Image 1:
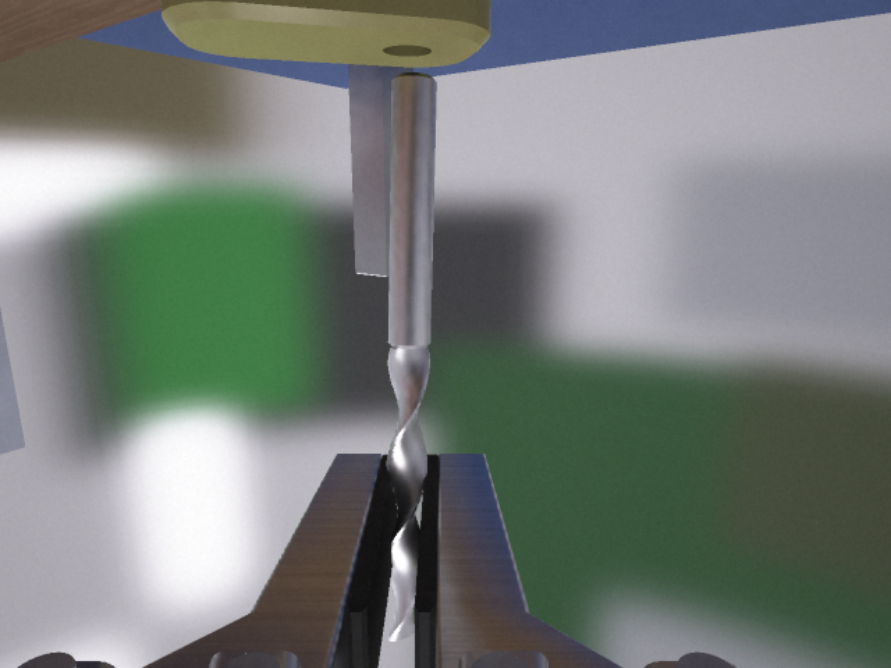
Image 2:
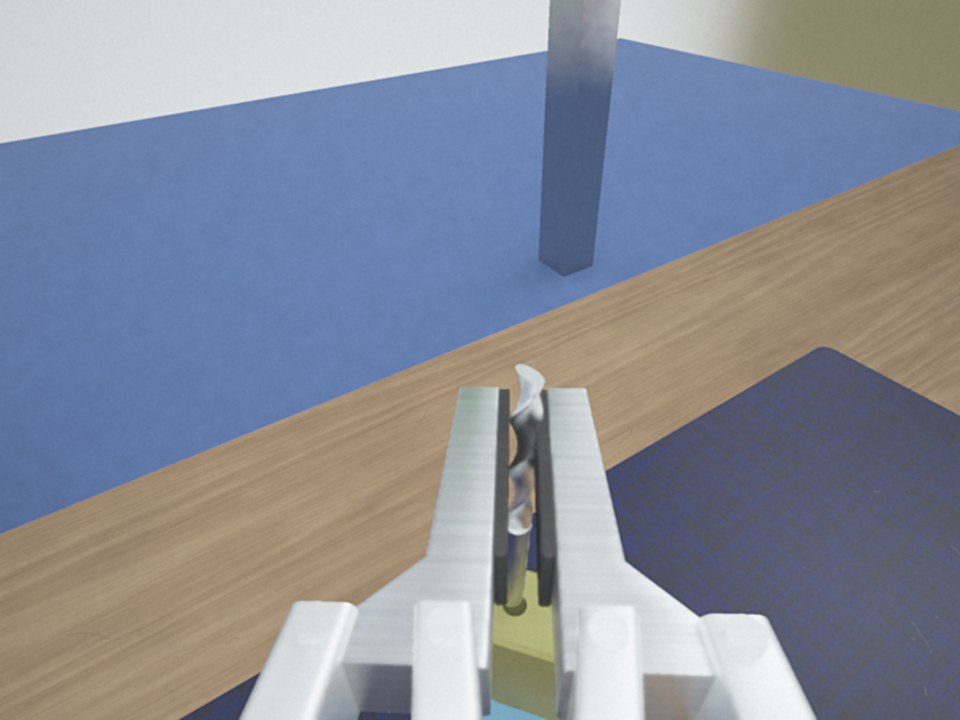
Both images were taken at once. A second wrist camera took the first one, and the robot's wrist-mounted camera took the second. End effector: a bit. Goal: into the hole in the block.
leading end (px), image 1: [414, 77]
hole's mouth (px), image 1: [407, 51]
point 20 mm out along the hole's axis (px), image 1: [409, 219]
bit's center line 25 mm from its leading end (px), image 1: [410, 280]
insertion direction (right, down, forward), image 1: [0.00, -0.97, -0.24]
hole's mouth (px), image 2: [514, 604]
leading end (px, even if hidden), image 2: [511, 596]
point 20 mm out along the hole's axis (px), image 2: [515, 556]
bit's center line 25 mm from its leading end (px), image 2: [516, 542]
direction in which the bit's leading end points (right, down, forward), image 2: [-0.01, 0.72, 0.69]
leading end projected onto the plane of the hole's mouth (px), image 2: [511, 602]
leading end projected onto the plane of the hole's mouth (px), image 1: [414, 51]
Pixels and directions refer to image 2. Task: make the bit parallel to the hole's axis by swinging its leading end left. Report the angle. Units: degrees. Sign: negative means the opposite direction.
-2
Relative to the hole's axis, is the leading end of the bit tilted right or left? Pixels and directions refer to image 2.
left
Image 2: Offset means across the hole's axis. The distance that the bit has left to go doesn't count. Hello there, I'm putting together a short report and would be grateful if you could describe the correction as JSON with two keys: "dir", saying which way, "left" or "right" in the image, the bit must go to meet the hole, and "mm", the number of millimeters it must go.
{"dir": "right", "mm": 0.8}
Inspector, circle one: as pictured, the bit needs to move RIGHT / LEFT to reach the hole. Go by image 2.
Right
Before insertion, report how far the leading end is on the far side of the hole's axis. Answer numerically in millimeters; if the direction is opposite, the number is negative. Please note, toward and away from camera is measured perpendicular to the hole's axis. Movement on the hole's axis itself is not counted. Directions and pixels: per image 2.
0.4
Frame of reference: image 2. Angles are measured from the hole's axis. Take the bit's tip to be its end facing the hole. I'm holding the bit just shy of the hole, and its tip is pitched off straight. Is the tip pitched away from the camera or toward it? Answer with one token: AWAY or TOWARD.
AWAY
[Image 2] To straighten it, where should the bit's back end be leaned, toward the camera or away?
It should be leaned away from the camera.
